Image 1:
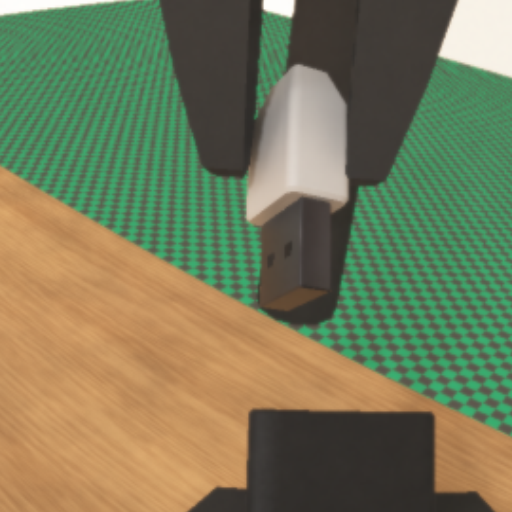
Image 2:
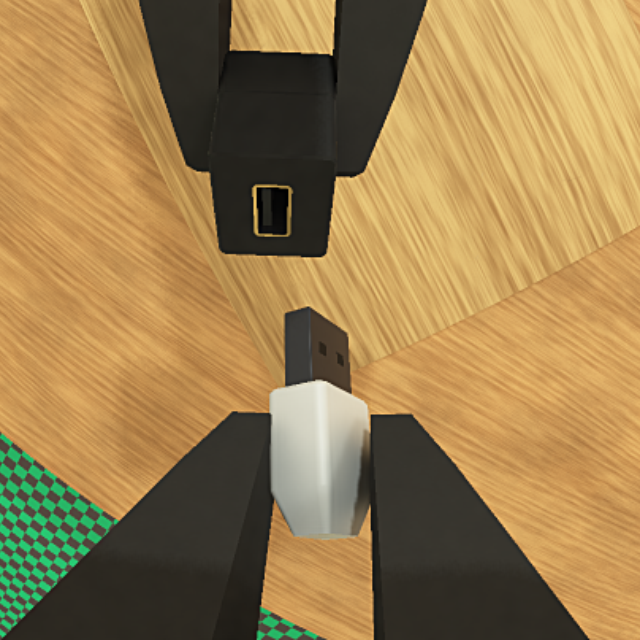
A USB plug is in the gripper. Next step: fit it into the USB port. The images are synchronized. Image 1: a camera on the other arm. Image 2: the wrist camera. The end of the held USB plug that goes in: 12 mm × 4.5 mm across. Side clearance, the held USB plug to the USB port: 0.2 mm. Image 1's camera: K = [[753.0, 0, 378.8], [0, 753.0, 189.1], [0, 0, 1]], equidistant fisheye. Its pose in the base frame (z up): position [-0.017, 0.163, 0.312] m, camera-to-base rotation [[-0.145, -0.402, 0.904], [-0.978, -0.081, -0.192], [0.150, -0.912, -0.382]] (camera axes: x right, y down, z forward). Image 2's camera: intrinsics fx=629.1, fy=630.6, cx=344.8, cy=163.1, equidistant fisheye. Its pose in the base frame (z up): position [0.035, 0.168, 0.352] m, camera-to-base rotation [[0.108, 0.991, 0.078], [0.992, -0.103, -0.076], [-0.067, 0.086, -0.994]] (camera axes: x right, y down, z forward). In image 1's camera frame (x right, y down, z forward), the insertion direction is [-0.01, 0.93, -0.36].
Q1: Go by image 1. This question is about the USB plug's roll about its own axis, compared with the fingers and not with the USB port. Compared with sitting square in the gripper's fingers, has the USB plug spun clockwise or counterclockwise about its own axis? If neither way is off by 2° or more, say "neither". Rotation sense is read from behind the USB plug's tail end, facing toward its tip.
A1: Counterclockwise

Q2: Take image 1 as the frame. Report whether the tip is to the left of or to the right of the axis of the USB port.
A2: Left

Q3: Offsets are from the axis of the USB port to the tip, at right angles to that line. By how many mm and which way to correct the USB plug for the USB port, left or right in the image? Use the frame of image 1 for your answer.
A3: 6.8 mm right

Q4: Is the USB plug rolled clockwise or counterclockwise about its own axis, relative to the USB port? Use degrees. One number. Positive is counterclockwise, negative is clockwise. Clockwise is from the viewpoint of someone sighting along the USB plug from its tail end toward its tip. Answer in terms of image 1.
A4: 33

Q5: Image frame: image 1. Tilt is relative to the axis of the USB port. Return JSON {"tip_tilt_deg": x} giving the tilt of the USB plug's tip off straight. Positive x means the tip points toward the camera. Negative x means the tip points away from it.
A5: {"tip_tilt_deg": 2}

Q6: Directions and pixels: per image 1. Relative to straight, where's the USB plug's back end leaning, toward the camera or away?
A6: It's leaning away from the camera.

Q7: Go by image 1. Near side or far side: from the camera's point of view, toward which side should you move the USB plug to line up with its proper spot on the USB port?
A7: Near side

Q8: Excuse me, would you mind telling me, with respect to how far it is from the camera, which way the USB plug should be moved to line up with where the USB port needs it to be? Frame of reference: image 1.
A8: Nearer the camera
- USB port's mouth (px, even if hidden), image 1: (346, 418)
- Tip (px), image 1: (293, 299)
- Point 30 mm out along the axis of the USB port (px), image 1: (351, 175)
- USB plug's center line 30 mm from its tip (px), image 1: (298, 97)
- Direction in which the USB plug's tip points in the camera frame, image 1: [0.02, 0.92, -0.39]
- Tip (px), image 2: (317, 323)
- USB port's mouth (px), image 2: (272, 212)
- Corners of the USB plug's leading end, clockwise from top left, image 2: (283, 312), (309, 305), (348, 332), (324, 338)
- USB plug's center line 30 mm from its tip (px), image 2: (325, 519)
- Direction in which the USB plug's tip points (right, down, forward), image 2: [-0.06, -0.78, 0.63]
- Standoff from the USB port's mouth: 15.6 mm
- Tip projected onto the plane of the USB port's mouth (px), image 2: (316, 239)
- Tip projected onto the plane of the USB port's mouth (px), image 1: (290, 420)
